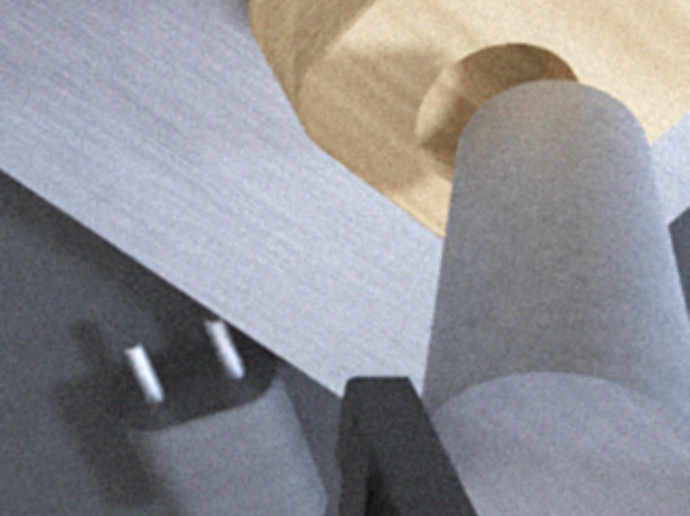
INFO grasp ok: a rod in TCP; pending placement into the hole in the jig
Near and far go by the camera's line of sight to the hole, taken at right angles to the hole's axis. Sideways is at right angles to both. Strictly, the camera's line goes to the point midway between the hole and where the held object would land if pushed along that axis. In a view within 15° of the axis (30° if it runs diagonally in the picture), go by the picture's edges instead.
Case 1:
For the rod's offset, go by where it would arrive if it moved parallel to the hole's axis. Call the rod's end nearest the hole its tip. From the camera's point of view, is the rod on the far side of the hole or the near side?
The far side
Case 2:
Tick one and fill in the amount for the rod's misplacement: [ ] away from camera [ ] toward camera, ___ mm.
Away from camera, 1.1 mm
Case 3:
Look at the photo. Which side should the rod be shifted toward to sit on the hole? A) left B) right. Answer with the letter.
A
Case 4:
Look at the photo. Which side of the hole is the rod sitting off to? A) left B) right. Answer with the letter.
B
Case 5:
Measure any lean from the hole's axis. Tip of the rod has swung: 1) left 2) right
2
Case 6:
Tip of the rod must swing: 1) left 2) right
1
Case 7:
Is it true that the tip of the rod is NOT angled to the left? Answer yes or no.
yes
